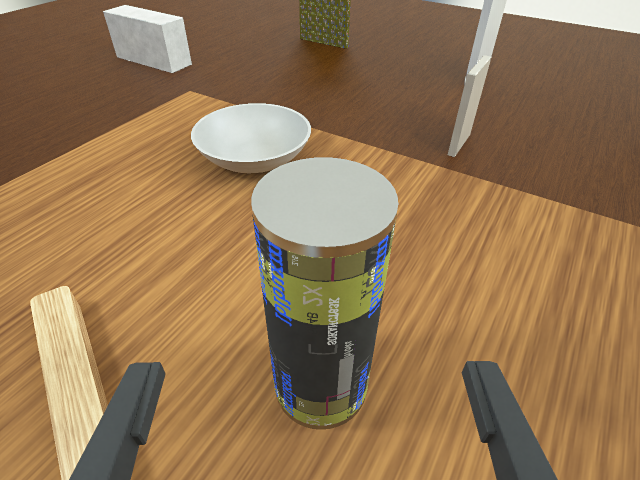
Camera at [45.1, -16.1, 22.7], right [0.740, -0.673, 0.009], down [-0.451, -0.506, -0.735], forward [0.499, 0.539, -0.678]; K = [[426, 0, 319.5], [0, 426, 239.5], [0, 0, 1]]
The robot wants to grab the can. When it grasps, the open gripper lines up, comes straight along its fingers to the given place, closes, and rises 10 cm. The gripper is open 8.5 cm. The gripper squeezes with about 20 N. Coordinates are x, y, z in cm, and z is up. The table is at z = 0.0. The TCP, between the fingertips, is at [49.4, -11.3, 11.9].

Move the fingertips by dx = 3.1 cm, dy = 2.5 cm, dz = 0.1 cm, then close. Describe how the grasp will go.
It slips out as the fingers close.

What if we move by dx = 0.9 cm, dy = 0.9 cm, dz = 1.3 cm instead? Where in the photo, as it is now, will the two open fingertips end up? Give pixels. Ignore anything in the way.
[166, 301] and [465, 301]
